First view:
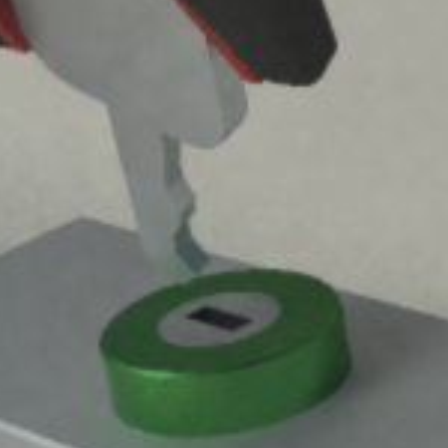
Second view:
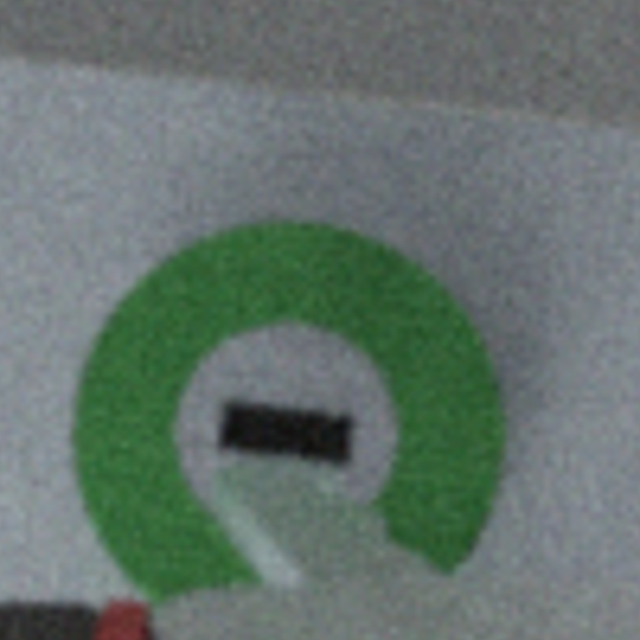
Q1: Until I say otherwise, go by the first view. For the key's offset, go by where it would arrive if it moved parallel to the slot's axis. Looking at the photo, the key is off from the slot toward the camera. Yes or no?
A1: Yes

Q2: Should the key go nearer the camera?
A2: No

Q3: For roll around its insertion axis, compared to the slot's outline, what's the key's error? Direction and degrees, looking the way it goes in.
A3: Counterclockwise 6°

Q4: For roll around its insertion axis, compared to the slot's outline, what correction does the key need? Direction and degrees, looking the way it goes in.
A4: Clockwise 6°

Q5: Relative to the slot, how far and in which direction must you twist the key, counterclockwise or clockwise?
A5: Twist it 6° clockwise.

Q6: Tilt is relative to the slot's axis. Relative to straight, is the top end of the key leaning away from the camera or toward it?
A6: It leans 27 degrees toward the camera.

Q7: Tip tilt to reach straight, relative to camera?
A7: 27° toward the camera.

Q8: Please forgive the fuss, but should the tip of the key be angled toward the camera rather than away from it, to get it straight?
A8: Yes

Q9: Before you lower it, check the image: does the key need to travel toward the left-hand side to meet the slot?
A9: No
